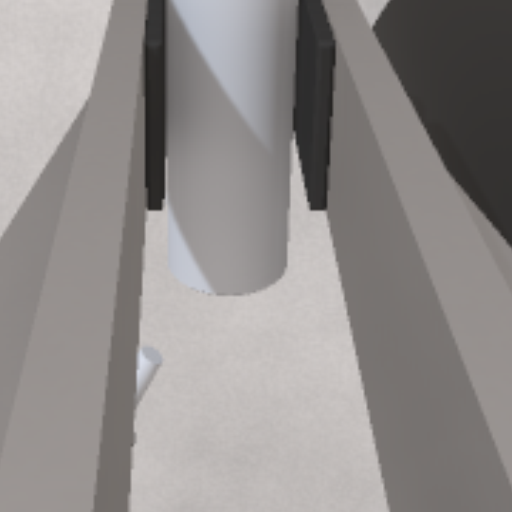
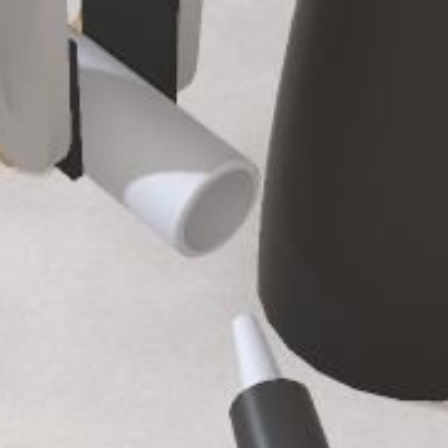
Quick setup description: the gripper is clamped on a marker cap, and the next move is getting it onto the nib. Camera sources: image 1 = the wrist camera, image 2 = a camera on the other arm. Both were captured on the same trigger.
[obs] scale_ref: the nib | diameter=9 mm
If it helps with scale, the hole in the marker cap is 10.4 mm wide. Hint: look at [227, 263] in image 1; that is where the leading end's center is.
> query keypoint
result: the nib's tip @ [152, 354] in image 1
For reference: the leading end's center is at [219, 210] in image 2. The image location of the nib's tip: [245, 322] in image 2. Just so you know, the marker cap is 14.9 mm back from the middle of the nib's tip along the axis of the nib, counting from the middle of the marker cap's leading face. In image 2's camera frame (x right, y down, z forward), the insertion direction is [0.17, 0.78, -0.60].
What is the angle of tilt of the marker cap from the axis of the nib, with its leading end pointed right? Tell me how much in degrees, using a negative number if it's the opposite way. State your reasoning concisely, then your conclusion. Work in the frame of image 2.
Leading end at [219, 210]
20 mm back along its center line: [101, 117]
If it were straight, that would be at [184, 93]
The difference has a component of 84.9 px left
At about 8.66 px/mm, that's 84.9 / 8.66 = 9.8 mm
Its tail end leans asin(9.8 / 20) = 29° that way, so its leading end points right
Answer: 29
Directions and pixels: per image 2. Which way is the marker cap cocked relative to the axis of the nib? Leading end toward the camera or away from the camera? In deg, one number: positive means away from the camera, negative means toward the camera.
9
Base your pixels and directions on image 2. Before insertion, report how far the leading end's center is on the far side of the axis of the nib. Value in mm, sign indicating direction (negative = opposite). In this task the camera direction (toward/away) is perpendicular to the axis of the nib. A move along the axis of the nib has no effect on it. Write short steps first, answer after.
Image 2: leading end at [219, 210], nib at [245, 322]
Image 1: leading end at [227, 263], nib at [152, 354]
Let g be the gap along the axis, d the offset away from image 2's camera, and s the offset to the right in image 2
s ≈ 0.8 mm
In image 2 it looks 12.3 mm out along the axis: 0.77 g - 0.64 d = 12.3
In image 1 it looks 12.0 mm out along the axis: 0.85 g + 0.52 d + 0.05 s = 12.0
Solving: g = 14.9 mm, d = -1.3 mm
Answer: -1.3
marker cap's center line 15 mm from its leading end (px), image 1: [229, 134]
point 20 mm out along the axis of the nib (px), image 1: [248, 217]
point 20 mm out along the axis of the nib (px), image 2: [205, 190]
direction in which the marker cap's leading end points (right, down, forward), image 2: [0.65, 0.61, -0.46]
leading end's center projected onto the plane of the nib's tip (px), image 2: [250, 312]
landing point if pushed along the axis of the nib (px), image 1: [155, 365]
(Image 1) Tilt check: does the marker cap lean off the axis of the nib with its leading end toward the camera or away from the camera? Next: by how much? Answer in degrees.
12° away
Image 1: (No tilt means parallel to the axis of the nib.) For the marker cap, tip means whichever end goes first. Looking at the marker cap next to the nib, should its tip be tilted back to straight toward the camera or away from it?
Its tip should be tilted back toward the camera.
